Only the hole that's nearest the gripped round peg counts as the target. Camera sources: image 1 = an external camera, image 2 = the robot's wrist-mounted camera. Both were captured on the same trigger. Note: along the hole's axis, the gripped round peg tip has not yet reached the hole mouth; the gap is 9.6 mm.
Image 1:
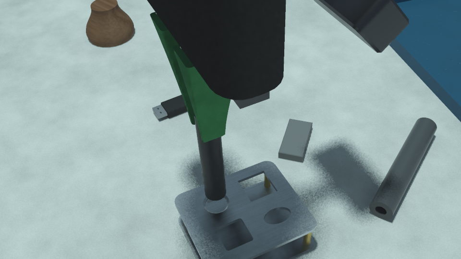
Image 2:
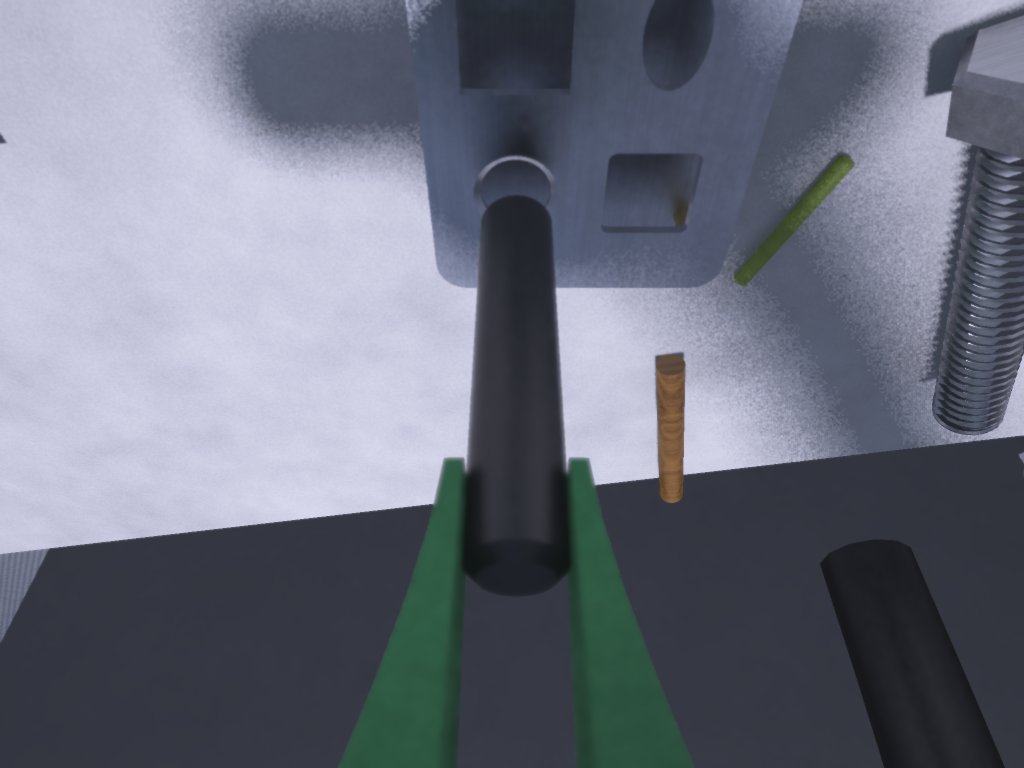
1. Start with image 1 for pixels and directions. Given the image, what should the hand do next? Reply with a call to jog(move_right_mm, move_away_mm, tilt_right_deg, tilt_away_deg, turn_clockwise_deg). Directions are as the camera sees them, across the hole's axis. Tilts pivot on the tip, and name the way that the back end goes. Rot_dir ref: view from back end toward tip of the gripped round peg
jog(-0.4, 0.1, 0, 0, 0)
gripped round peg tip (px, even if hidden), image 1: (215, 194)
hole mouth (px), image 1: (216, 202)
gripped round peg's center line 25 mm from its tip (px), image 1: (213, 170)
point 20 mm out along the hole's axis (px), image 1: (214, 184)
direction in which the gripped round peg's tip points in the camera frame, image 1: [0.05, 0.71, 0.70]
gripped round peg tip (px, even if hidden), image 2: (516, 220)
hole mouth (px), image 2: (515, 195)
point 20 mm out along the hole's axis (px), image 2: (515, 252)
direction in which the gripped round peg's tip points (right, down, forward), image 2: [0.00, -0.76, 0.65]
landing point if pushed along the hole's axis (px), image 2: (516, 194)
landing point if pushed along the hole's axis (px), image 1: (216, 202)
